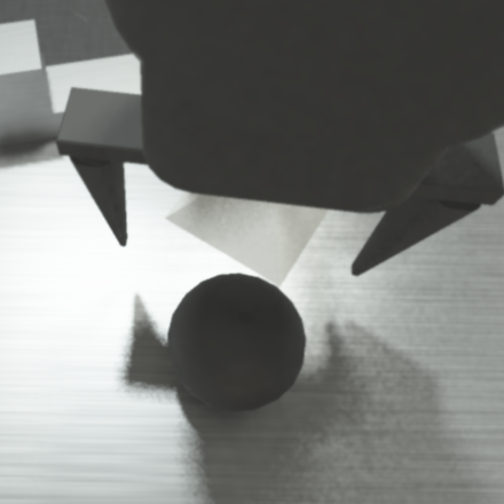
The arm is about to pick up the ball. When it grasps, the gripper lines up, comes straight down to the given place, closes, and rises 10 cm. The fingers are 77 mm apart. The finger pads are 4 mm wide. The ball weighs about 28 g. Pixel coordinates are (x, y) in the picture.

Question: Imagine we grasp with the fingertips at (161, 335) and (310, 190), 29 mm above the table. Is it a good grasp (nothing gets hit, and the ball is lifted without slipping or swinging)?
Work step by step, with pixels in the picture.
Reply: Way in: clear.
The fingers overlap it by 10 mm from their tips.
They only catch its edge, so the first finger pushes it aside.
Answer: No
